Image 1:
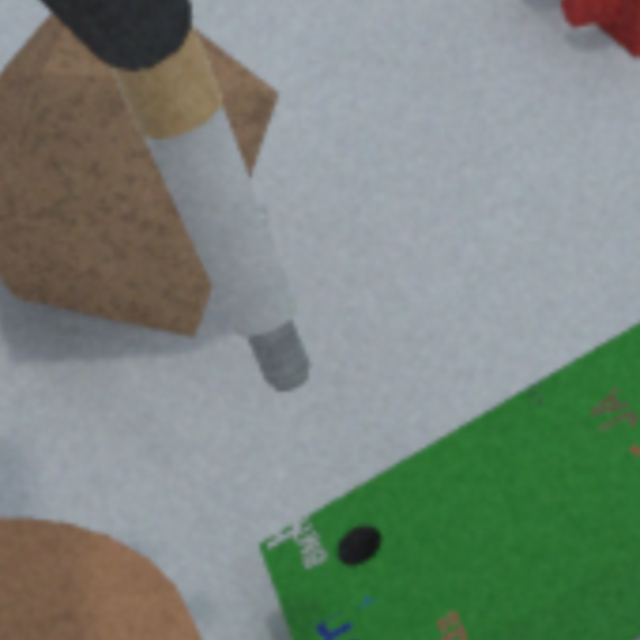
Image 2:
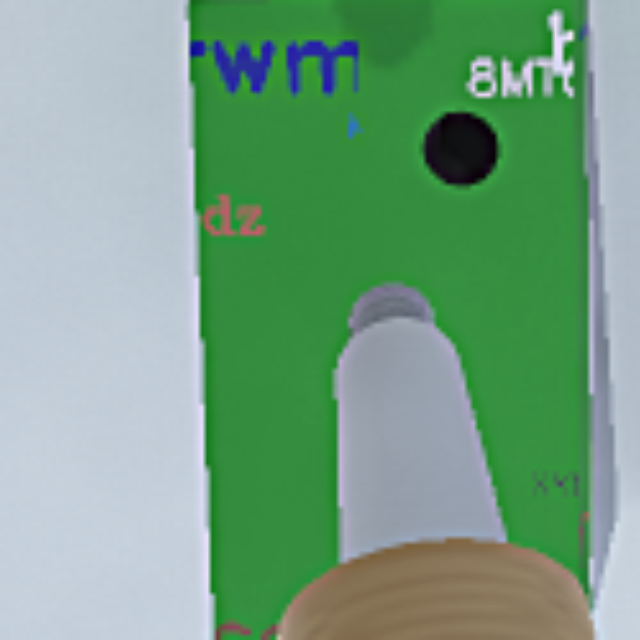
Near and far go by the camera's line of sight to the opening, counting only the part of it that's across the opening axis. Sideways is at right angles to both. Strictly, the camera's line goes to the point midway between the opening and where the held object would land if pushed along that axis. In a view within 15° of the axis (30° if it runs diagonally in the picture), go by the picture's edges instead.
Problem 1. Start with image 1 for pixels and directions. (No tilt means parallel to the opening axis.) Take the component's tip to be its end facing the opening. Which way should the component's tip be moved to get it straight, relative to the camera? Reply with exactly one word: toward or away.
away

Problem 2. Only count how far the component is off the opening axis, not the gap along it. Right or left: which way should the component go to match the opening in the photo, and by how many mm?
Left, 5 mm

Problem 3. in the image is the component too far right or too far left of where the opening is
too far right

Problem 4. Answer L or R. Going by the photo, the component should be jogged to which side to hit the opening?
L

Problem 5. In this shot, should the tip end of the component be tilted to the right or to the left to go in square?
It should be tilted to the right.
